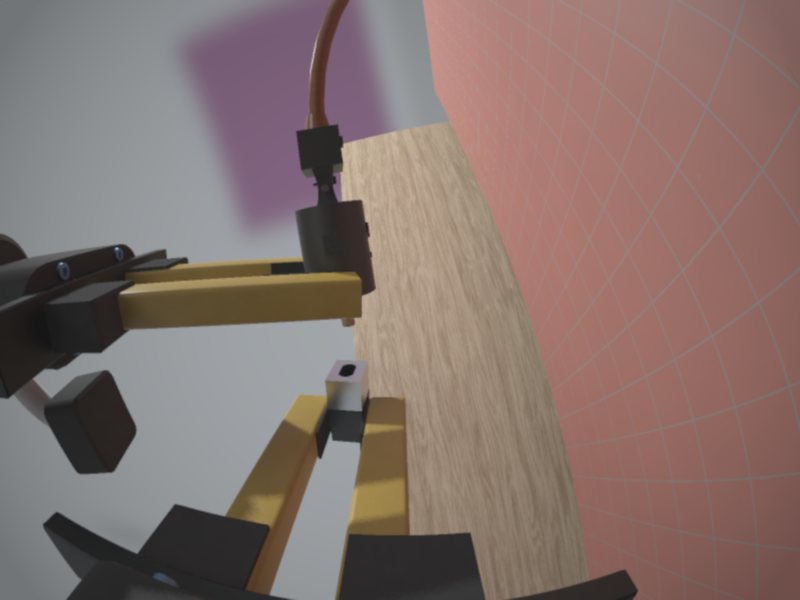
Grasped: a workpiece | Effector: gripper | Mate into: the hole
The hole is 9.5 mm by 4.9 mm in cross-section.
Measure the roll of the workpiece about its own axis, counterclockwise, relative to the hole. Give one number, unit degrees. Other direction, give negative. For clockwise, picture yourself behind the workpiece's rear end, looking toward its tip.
+14

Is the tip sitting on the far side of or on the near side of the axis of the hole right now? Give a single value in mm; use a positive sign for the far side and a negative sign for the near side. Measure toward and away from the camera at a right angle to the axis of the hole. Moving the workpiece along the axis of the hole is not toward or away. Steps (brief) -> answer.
Tip at (348, 323), hole at (347, 370)
Gap along the axis ≈ 16.4 mm
Pushed straight in, it lands at (351, 371)
Its miss has a component of 1.3 px to the near side
Scale that way ≈ 1.36 px/mm
Offset = 1.3 / 1.36 = 1.0 mm
=> -1.0

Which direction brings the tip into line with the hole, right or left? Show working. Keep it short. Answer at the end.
Tip at (348, 323), hole at (347, 370)
Gap along the axis ≈ 16.4 mm
Pushed straight in, it lands at (351, 371)
Its miss has a component of 4.0 px right
Scale that way ≈ 3.1 px/mm
Offset = 4.0 / 3.1 = 1.3 mm
=> Left

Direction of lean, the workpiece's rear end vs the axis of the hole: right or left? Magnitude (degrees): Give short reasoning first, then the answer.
Tip at (348, 323)
50 mm back along its center line: (321, 157)
If it were straight, that would be at (344, 154)
The difference has a component of 22.9 px left
At about 3.47 px/mm, that's 22.9 / 3.47 = 6.6 mm
Its rear end leans asin(6.6 / 50) = 8° that way, so its tip points right
=> 8° left

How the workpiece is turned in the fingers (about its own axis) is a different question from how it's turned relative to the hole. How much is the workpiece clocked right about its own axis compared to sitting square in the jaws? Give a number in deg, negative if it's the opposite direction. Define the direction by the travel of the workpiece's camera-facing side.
-5

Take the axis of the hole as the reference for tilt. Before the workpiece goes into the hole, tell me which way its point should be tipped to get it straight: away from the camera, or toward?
Away

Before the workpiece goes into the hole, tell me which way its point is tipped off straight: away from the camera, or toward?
Toward

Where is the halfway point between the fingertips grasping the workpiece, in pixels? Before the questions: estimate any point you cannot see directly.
(349, 280)

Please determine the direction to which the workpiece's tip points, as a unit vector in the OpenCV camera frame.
[0.14, 0.96, 0.24]

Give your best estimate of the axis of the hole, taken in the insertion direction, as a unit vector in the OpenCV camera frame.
[0.01, 0.97, 0.25]
